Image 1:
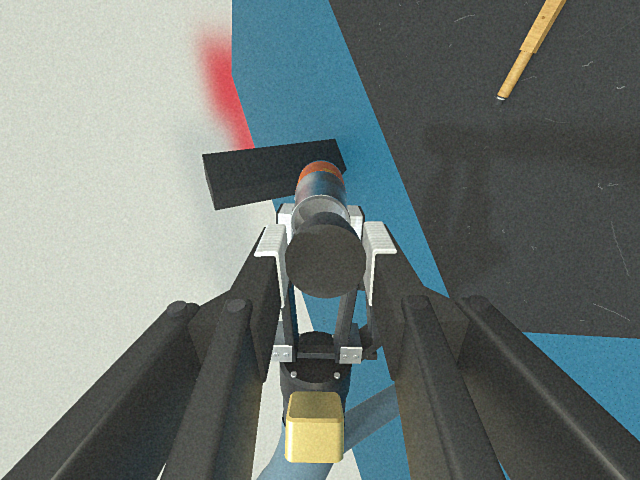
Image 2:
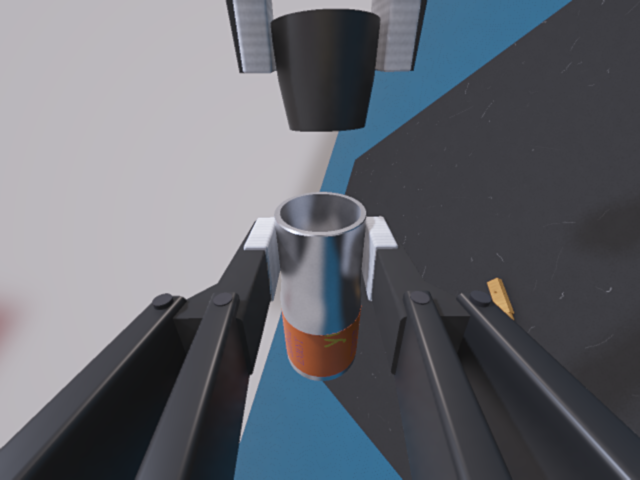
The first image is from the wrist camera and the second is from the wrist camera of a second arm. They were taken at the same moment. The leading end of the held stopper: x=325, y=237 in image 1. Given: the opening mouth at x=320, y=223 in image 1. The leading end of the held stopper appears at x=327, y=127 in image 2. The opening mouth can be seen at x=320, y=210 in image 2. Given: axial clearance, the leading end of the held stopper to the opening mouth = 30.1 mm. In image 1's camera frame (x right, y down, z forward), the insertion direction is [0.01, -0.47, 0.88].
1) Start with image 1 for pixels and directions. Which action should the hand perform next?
Tilt the held stopper's rear end 6° away from the camera, pivoting on its leading end. Move the held stopper 0.29 cm left and 0.62 cm away from the camera. Then slide it straight in.
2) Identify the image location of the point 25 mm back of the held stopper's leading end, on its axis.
x=325, y=258
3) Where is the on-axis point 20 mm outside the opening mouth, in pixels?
x=320, y=238
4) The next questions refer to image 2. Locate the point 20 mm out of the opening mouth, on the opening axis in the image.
x=320, y=161
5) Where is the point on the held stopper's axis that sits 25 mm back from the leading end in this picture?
x=325, y=42
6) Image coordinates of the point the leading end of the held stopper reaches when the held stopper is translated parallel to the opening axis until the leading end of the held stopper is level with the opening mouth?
x=326, y=203
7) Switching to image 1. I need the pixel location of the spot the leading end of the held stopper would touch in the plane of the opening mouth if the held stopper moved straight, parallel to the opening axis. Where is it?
x=325, y=214
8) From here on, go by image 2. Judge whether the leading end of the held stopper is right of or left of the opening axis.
right
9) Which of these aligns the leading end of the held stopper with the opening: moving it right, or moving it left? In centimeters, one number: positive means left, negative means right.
+0.26
